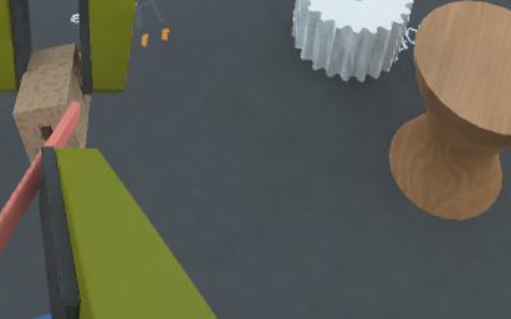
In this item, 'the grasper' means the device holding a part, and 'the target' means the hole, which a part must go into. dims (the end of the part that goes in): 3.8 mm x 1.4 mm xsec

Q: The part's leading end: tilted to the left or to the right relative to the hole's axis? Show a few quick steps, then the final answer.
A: Leading end at (75, 111)
30 mm back along its center line: (8, 220)
If it were straight, that would be at (59, 232)
The difference has a component of 52.2 px to the left
At about 7.63 px/mm, that's 52.2 / 7.63 = 6.8 mm
Its tail end leans asin(6.8 / 30) = 13° that way, so its leading end points to the right
So: Right
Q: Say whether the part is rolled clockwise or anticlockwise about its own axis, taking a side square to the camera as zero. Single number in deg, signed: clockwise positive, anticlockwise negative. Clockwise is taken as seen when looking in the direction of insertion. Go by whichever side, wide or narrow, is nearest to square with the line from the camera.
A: -19
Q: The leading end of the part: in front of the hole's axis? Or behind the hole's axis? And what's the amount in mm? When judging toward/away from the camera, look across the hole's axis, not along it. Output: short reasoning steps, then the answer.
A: Leading end at (75, 111), hole at (48, 137)
Gap along the axis ≈ 2.2 mm
Pushed straight in, it lands at (76, 104)
Its miss has a component of 37.2 px toward the viewer
Scale that way ≈ 4.96 px/mm
Offset = 37.2 / 4.96 = 7.5 mm
So: In front, 7.5 mm
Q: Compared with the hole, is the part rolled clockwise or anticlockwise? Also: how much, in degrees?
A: Clockwise, 22 degrees
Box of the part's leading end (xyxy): [70, 100, 81, 122]
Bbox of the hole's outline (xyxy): [40, 126, 57, 148]
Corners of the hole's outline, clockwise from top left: (40, 128), (50, 126), (57, 146), (47, 148)
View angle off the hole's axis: 34 degrees
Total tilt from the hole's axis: 13 degrees
